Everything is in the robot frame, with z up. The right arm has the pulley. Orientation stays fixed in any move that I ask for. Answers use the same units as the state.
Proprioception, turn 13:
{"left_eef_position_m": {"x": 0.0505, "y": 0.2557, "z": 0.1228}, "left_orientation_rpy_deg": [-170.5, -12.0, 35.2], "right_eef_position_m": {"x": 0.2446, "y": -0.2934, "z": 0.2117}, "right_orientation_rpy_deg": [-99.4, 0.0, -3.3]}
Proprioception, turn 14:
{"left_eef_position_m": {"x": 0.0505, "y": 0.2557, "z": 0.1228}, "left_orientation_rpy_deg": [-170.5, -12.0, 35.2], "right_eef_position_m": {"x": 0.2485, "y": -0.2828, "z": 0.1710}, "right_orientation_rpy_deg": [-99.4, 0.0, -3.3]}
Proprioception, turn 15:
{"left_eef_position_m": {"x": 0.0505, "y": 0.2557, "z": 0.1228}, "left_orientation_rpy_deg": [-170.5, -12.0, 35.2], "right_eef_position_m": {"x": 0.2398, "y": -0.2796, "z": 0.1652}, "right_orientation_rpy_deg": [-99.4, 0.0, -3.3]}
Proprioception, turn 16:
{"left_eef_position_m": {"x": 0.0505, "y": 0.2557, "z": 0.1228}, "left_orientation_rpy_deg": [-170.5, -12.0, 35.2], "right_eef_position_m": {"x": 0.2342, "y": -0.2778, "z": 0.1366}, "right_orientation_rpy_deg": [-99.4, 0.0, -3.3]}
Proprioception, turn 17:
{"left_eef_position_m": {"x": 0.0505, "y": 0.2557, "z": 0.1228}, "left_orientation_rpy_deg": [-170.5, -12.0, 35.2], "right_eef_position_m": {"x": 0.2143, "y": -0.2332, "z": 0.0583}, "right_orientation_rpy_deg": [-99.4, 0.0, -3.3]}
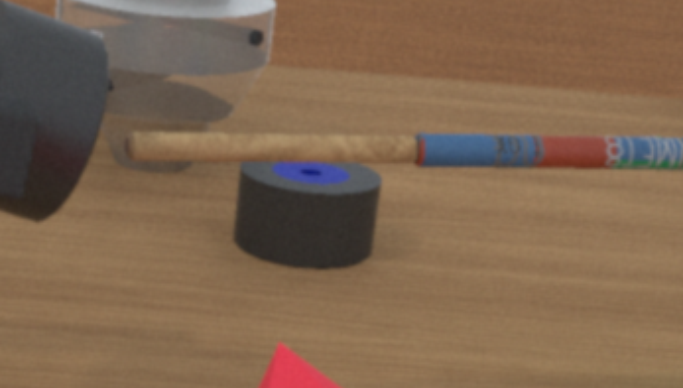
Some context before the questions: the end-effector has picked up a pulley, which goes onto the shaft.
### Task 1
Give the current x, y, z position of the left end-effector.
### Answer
{"x": 0.0505, "y": 0.2557, "z": 0.1228}

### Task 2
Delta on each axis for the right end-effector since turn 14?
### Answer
{"x": -0.0342, "y": 0.0496, "z": -0.1127}

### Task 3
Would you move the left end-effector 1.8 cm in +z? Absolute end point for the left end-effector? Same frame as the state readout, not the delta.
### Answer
{"x": 0.0505, "y": 0.2557, "z": 0.1408}
